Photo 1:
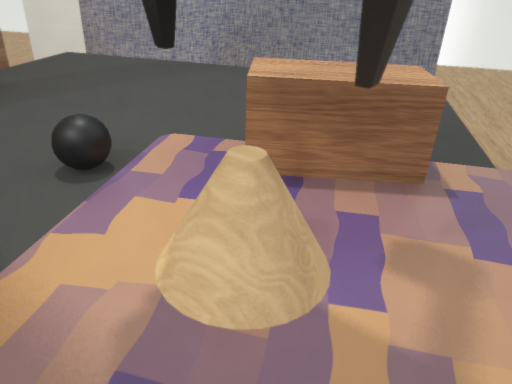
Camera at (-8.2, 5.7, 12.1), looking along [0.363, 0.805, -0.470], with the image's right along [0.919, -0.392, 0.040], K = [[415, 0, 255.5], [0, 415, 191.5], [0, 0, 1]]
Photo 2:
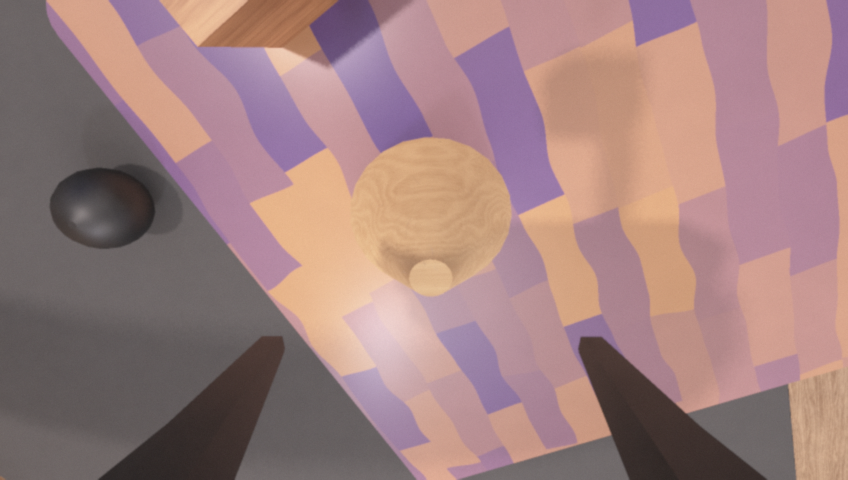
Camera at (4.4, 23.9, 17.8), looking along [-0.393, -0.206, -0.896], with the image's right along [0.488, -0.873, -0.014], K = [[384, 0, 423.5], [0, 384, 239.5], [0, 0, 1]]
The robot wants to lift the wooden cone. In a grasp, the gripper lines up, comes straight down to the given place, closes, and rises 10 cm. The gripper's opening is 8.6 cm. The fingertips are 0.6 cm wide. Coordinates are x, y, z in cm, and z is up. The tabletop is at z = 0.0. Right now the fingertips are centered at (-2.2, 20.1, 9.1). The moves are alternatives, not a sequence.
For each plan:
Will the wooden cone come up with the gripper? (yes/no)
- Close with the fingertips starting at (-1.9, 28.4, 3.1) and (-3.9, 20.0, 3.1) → no
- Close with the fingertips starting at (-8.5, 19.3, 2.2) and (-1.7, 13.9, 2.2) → no
